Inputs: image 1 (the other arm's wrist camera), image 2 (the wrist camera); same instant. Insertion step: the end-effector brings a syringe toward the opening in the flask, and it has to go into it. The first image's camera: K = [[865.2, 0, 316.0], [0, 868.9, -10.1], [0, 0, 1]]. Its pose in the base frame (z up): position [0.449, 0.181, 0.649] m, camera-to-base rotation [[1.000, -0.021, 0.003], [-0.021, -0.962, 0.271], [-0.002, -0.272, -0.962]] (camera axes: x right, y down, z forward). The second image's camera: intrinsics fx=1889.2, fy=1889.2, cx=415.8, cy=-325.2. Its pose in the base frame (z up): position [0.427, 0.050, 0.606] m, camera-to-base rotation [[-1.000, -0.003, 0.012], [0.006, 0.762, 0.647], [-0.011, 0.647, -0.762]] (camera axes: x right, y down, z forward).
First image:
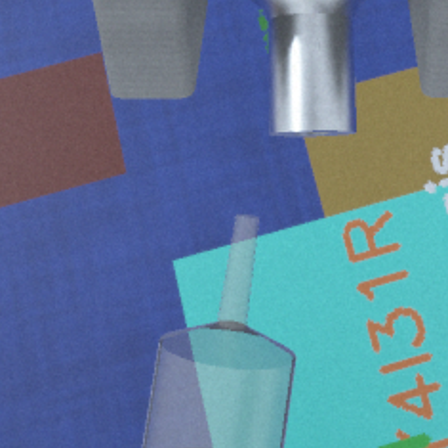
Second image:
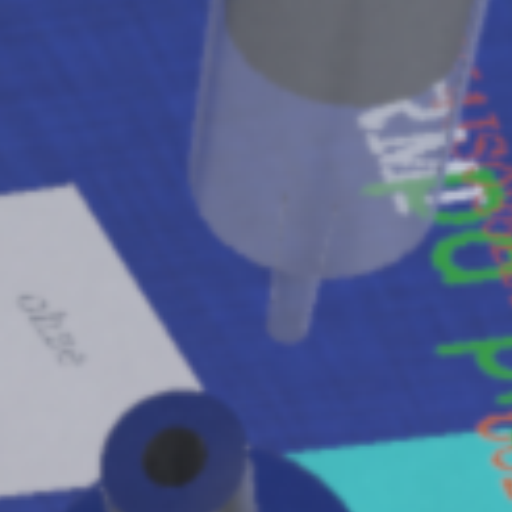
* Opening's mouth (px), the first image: (312, 133)
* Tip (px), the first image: (247, 216)
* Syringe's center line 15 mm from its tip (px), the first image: (230, 330)
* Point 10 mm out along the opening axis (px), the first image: (314, 210)
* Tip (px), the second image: (286, 325)
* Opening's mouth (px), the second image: (174, 456)
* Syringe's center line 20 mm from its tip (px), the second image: (320, 148)
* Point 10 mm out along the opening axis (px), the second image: (163, 386)
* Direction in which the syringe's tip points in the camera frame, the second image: [-0.16, 0.83, 0.54]
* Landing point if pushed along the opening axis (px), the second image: (293, 401)
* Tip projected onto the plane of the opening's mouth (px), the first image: (247, 137)
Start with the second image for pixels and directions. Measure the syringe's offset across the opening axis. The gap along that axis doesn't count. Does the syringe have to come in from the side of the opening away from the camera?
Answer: Yes
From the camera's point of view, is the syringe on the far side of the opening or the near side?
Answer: The far side
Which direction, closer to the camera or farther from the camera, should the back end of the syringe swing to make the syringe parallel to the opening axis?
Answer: Closer
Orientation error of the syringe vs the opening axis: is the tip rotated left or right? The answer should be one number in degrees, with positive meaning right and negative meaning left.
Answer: -10.0
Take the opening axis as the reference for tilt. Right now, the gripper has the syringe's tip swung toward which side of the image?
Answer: Left
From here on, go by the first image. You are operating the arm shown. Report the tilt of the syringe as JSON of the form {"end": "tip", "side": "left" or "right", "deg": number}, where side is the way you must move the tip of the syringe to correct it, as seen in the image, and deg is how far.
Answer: {"end": "tip", "side": "left", "deg": 9.1}
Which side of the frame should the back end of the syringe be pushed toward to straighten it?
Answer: Right
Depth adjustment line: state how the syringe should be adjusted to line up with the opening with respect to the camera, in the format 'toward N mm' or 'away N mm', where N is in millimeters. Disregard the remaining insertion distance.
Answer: toward 5 mm
